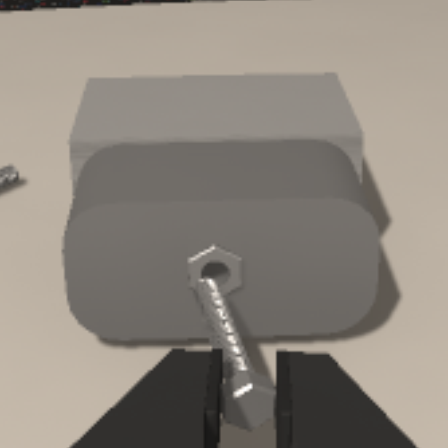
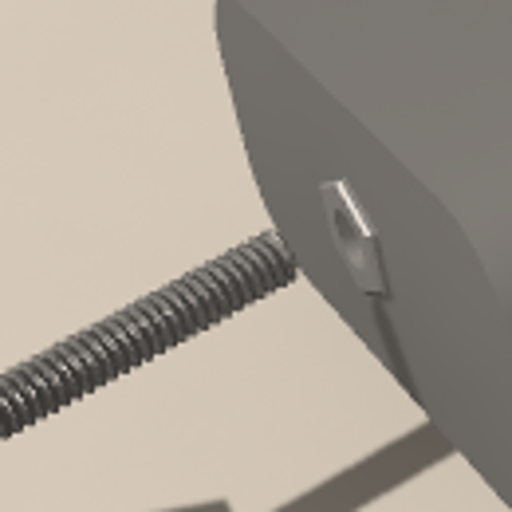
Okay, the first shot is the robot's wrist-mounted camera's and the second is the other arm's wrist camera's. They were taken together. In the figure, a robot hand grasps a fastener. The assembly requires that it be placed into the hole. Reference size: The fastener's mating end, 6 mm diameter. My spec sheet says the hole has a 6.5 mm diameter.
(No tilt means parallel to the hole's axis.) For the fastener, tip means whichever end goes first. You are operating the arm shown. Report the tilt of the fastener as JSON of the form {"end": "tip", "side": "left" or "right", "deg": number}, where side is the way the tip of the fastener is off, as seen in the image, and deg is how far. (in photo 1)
{"end": "tip", "side": "left", "deg": 10}
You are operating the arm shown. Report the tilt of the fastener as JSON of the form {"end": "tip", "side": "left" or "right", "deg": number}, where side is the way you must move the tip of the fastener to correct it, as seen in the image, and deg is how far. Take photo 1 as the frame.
{"end": "tip", "side": "right", "deg": 10}
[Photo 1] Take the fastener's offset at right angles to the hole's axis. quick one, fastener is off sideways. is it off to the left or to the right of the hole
to the left
